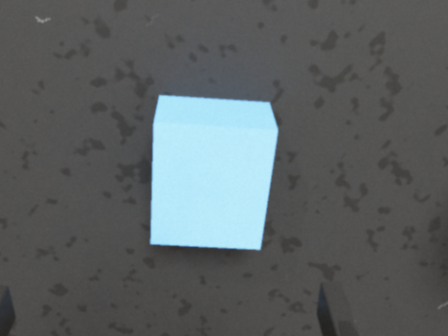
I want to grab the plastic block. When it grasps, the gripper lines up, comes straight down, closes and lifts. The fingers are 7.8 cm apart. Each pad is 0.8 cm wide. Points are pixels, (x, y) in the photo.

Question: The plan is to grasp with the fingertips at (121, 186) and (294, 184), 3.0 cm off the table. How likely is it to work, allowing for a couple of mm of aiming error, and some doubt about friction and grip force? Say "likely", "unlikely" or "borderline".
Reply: borderline
